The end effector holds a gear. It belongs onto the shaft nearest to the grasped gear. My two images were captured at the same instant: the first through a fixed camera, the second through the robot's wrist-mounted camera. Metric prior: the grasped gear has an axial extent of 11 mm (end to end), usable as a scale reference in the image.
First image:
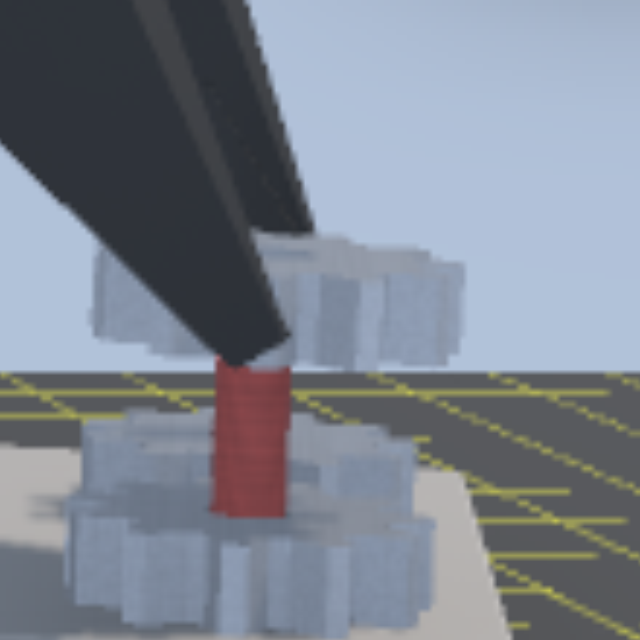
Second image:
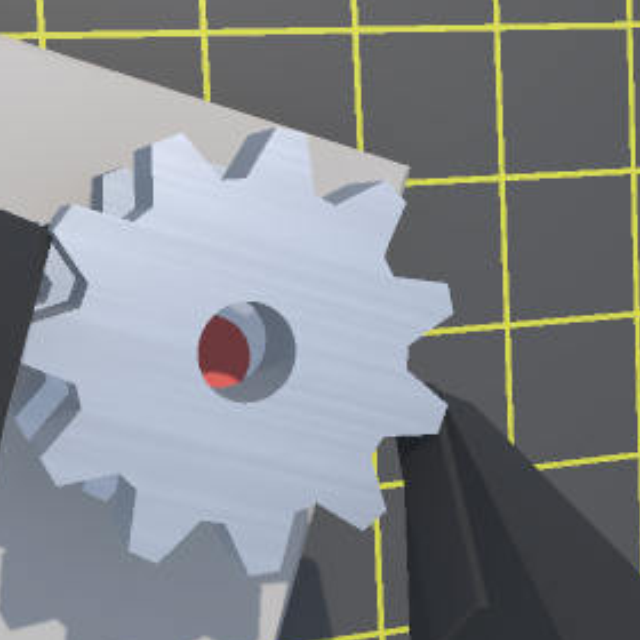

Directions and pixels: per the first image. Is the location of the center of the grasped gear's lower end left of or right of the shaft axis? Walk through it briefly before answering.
Leading end at [272, 341], shaft at [253, 360]
Gap along the axis ≈ 2.4 mm
Pushed straight on, it lands at [272, 361]
Its miss has a component of 18.2 px right
Scale that way ≈ 8.3 px/mm
Offset = 18.2 / 8.3 = 2.2 mm
Answer: right
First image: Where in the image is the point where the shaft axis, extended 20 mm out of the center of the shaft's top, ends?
[259, 197]
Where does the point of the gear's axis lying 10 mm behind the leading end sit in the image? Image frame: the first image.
[277, 260]
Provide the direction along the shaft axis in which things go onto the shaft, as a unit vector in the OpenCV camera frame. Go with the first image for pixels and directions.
[-0.03, 1.00, 0.04]
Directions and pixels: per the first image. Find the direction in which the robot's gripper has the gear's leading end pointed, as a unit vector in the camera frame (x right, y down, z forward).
[-0.05, 1.00, 0.05]
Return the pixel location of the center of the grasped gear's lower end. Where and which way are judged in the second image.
[221, 340]
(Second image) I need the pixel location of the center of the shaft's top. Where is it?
[210, 357]
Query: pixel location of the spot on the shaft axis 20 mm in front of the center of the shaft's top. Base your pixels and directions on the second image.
[257, 386]
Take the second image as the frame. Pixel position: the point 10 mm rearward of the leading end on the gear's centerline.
[245, 351]
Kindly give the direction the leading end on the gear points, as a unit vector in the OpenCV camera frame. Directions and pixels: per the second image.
[-0.25, -0.04, 0.97]
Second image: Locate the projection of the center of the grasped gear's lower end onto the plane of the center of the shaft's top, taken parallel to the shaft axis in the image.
[215, 338]
